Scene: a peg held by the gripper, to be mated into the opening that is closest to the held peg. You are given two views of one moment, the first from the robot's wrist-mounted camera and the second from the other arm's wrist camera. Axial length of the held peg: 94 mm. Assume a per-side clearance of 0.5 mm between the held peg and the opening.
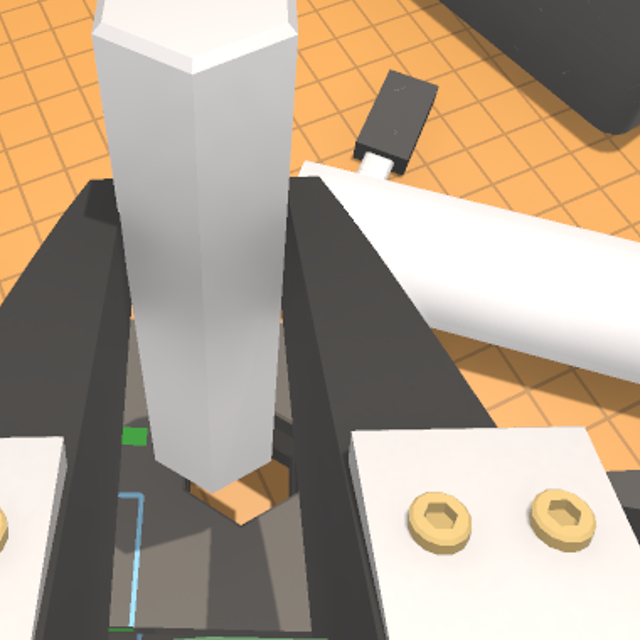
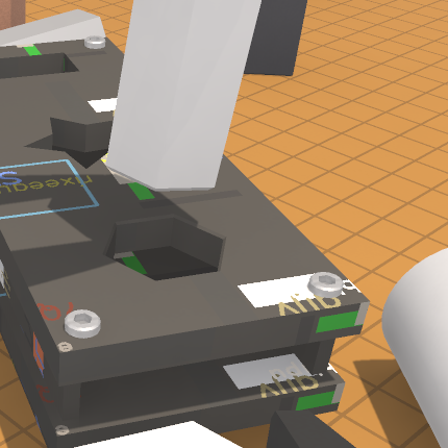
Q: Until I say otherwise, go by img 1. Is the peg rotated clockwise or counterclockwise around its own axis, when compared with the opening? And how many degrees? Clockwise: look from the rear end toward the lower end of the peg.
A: 0.7° counterclockwise

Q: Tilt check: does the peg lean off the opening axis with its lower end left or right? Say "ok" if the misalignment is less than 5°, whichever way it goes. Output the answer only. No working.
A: ok

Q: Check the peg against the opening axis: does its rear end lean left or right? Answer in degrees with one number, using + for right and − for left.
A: -1.1

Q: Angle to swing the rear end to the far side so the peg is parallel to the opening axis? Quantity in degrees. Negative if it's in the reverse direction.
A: -6.5

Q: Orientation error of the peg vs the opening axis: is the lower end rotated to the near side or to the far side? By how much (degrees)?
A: 6.5° to the near side

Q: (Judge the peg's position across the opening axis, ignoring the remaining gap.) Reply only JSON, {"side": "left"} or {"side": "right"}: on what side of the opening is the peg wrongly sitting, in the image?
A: {"side": "left"}

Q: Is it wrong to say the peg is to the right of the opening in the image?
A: Yes

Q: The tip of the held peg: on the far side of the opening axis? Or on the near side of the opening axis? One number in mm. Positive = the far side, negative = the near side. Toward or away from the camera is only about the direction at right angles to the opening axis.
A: 0.1
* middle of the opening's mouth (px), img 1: [242, 456]
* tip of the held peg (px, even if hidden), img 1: [214, 431]
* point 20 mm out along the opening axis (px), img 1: [244, 418]
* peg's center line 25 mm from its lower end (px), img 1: [211, 356]
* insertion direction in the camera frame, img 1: [-0.01, 0.60, 0.80]
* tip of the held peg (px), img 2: [162, 169]
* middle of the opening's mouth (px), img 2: [165, 245]
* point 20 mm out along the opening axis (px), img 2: [177, 144]
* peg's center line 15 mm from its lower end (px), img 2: [179, 87]
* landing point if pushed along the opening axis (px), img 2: [155, 231]
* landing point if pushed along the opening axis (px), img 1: [214, 455]

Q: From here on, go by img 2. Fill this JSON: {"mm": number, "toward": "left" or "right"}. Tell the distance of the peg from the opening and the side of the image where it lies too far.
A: {"mm": 2.1, "toward": "left"}
